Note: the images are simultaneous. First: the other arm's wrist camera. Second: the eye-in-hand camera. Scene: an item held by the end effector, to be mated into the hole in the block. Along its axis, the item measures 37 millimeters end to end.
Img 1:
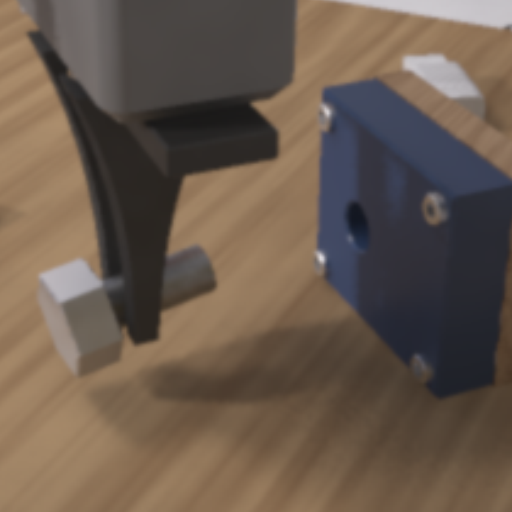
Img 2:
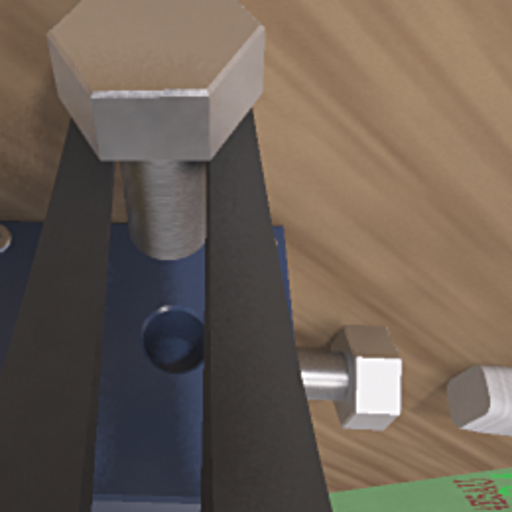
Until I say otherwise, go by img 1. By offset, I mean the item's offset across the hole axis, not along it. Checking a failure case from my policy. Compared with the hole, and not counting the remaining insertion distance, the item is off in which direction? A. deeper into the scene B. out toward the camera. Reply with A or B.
B
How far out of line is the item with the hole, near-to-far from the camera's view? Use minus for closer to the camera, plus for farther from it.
-1.9 mm
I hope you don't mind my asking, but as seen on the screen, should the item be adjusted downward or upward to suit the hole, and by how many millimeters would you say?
Upward, 1.7 mm
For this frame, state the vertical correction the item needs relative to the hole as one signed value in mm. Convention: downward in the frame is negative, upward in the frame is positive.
+1.7 mm
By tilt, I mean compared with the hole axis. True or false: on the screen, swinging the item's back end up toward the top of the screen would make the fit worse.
False
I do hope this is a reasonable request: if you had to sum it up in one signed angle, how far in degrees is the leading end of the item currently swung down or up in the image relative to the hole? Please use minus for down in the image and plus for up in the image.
+9.2°
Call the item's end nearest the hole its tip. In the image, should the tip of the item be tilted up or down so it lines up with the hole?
down
